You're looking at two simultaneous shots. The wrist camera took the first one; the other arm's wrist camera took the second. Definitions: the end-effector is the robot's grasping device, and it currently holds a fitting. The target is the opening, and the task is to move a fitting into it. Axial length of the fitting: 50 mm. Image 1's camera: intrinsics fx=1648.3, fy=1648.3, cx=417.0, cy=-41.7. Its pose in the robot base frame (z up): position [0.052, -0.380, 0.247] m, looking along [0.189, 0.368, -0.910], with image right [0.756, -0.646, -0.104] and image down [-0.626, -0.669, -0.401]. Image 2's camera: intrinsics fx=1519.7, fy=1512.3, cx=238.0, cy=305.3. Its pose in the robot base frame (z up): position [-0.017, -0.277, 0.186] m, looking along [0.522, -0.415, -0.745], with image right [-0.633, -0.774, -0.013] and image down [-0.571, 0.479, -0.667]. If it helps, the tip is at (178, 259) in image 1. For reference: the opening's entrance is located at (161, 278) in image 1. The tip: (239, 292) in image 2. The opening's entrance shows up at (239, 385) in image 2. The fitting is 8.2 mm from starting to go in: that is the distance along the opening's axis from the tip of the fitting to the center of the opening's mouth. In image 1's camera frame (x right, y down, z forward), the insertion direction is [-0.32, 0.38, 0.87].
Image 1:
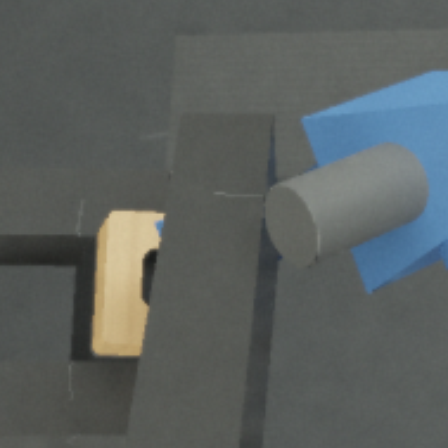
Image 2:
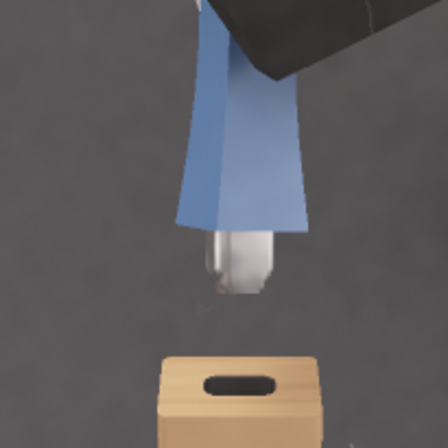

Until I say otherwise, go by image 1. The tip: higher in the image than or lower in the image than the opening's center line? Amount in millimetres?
0.0 mm

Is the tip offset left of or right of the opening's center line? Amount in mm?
0.0 mm

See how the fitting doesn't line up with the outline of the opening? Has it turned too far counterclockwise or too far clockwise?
counterclockwise

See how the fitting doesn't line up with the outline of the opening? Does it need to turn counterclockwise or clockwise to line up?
clockwise

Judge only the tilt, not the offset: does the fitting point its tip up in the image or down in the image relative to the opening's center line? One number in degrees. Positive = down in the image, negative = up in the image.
-1

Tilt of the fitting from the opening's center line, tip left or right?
left

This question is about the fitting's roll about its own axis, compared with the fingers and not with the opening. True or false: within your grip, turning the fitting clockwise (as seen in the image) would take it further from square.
False
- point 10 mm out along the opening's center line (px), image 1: (181, 254)
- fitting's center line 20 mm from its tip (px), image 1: (288, 219)
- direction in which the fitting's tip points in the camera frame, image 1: [-0.58, 0.31, 0.76]
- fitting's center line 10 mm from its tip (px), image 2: (242, 165)
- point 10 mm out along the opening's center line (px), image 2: (239, 271)
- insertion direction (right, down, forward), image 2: [0.00, 0.92, 0.40]
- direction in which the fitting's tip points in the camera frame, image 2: [-0.03, 0.99, 0.12]
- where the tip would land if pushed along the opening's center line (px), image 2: (239, 385)
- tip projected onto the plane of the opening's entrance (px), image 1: (161, 277)

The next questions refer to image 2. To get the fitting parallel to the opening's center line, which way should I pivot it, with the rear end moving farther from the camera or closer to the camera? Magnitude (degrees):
16° closer

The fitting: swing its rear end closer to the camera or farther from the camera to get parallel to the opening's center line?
closer
